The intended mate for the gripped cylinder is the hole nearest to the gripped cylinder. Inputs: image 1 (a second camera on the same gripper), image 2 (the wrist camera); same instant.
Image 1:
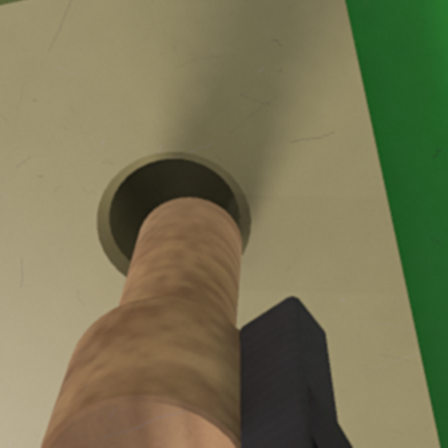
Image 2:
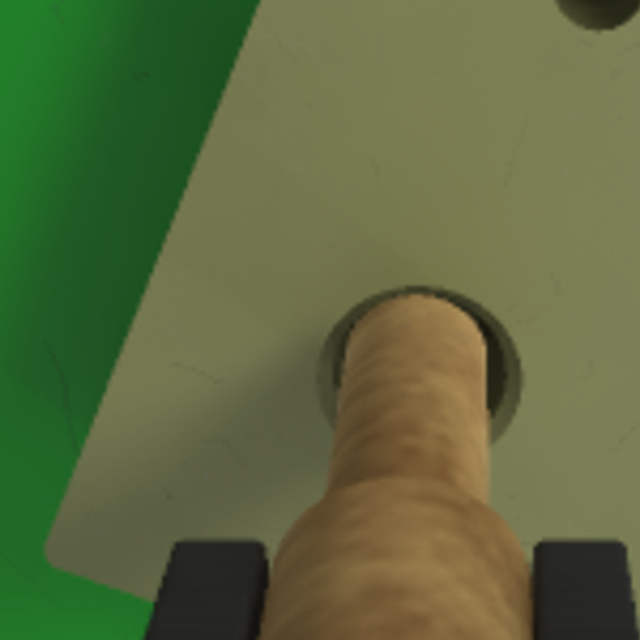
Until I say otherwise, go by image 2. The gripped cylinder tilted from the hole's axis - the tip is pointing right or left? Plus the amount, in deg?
0°
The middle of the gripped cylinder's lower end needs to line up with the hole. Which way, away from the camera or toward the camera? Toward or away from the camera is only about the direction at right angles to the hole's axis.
away
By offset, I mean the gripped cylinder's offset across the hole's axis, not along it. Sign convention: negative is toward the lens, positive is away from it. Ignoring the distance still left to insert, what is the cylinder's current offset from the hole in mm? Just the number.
-4.0
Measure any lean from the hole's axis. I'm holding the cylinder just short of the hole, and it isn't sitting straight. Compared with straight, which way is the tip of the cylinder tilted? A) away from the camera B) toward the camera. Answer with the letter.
B
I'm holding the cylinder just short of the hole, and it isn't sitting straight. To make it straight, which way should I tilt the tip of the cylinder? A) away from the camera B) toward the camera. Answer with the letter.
A
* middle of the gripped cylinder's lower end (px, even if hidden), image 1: (190, 242)
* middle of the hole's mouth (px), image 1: (174, 223)
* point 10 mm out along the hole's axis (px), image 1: (171, 251)
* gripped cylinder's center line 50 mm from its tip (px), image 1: (161, 403)
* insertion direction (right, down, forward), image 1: [-0.03, -0.31, 0.95]
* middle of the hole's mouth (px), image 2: (419, 381)
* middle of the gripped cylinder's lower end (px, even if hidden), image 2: (416, 352)
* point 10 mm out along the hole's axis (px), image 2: (416, 420)
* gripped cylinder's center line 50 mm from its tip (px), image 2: (398, 617)
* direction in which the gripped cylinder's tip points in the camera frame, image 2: [-0.03, -0.37, 0.93]
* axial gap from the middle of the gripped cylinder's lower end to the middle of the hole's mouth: 0.6 mm
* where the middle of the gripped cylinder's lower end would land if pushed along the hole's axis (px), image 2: (416, 350)
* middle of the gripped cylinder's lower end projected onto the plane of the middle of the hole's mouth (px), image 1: (190, 241)
